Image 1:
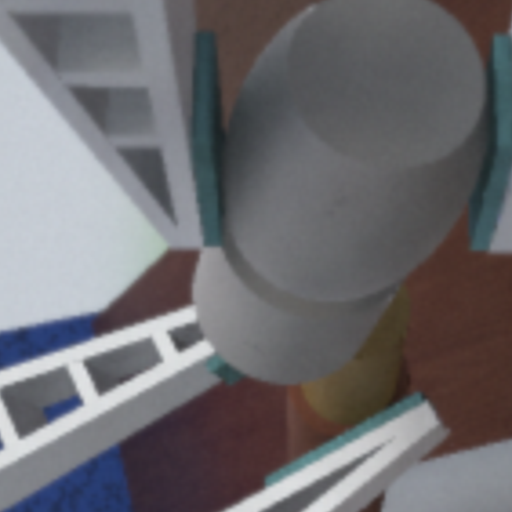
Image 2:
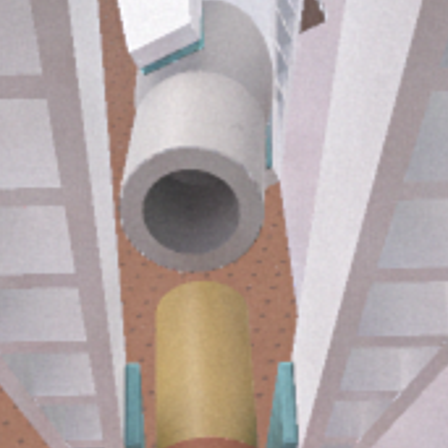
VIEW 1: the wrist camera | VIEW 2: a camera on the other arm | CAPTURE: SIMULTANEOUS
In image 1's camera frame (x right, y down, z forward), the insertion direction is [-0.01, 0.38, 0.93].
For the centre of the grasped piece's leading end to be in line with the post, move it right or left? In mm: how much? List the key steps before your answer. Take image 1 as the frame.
Leading end at (284, 296), post at (356, 306)
Gap along the axis ≈ 12.5 mm
Pushed straight on, it lands at (284, 329)
Its miss has a component of 70.5 px left
Scale that way ≈ 7.72 px/mm
Offset = 70.5 / 7.72 = 9.1 mm
Answer: Right, 9.1 mm
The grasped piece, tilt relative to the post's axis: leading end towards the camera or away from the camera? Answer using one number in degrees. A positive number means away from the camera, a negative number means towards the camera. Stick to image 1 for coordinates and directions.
0
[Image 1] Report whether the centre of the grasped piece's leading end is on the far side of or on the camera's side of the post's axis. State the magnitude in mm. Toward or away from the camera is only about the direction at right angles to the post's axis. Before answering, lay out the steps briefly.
Image 1: leading end at (284, 296), post at (356, 306)
Image 2: leading end at (191, 213), post at (202, 315)
Let g be the gap along the axis, d the offset away from image 1's camera, and s the offset to the right in image 1
s ≈ -9.1 mm
In image 1 it looks 0.3 mm out along the axis: 0.34 g + 0.94 d + 0.06 s = 0.3
In image 2 it looks 15.7 mm out along the axis: 0.7 g - 0.33 d - 0.64 s = 15.7
Solving: g = 12.4 mm, d = -3.6 mm
Answer: Camera's side, 3.6 mm
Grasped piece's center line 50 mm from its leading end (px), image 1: (364, 123)
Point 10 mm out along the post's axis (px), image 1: (359, 280)
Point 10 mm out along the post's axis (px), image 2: (200, 271)
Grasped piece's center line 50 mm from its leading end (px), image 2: (206, 68)
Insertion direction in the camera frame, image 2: [0.01, 0.78, -0.62]
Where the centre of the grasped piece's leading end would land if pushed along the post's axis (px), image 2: (192, 267)
